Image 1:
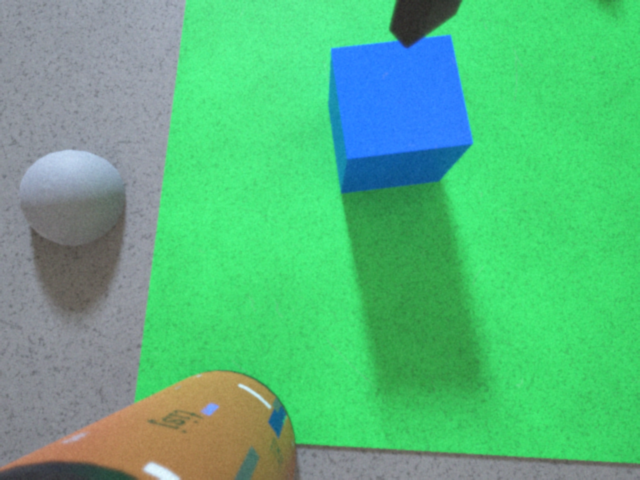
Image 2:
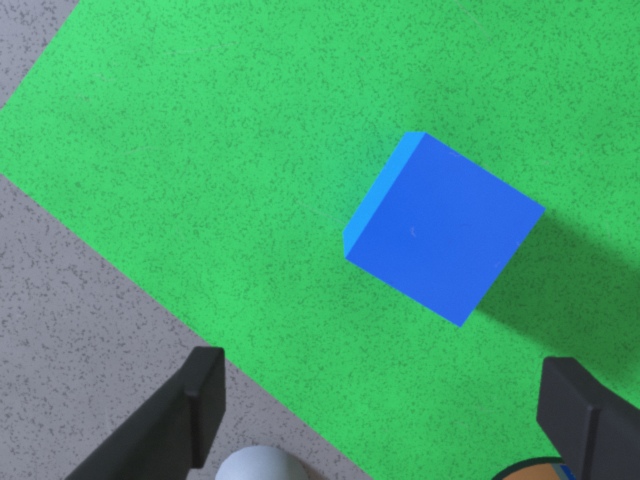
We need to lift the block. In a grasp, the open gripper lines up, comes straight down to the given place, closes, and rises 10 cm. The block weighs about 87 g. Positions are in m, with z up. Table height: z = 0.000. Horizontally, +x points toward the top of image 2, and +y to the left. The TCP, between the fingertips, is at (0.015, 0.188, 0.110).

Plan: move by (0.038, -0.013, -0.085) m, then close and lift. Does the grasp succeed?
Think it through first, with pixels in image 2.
Open fingertips: (309, 166) and (490, 170)
Their height above the table: 0.025 m
Way in: a finger hits the block at (509, 195).
Answer: No.
